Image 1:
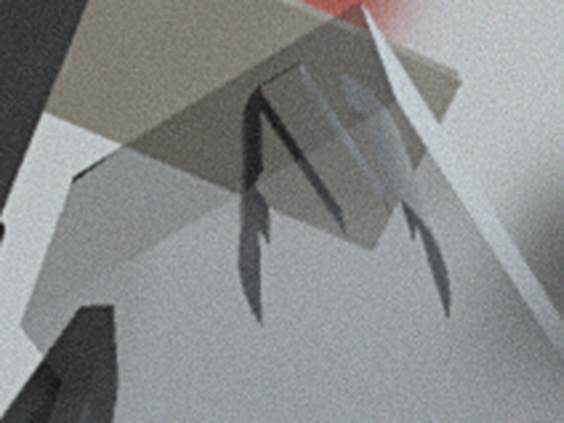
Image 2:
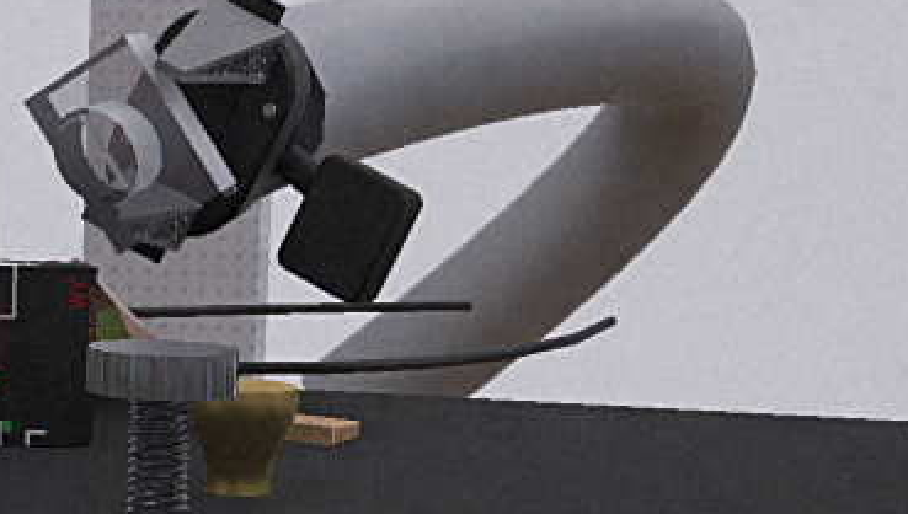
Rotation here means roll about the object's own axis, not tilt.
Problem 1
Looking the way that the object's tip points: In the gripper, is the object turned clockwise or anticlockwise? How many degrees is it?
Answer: Anticlockwise, 31°
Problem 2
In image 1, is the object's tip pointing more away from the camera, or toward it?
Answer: Away
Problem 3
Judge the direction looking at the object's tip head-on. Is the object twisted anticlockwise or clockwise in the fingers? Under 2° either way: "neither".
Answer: Clockwise
